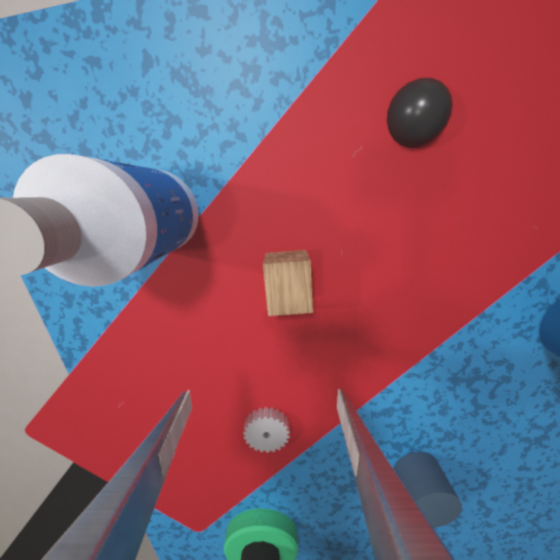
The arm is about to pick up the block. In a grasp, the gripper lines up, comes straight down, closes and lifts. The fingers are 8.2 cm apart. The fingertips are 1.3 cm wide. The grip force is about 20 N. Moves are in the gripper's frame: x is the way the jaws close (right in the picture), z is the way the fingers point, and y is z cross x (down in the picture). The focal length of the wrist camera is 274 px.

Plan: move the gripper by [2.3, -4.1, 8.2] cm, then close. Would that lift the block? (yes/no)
yes

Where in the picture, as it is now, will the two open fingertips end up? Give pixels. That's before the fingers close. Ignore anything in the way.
[246, 282] and [349, 281]

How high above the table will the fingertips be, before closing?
2.4 cm

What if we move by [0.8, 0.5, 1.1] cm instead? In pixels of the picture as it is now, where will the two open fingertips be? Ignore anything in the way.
[211, 392] and [347, 391]

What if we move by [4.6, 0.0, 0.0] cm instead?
[272, 398] and [419, 397]

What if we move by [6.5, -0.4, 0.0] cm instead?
[307, 393] and [455, 392]

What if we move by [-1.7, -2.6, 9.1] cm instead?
[200, 296] and [297, 295]

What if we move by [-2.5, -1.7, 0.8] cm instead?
[148, 365] and [292, 364]

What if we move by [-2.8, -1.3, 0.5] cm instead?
[141, 374] and [287, 373]

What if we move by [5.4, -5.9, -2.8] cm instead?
[290, 328] and [497, 327]

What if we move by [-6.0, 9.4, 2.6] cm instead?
[135, 476] and [244, 475]
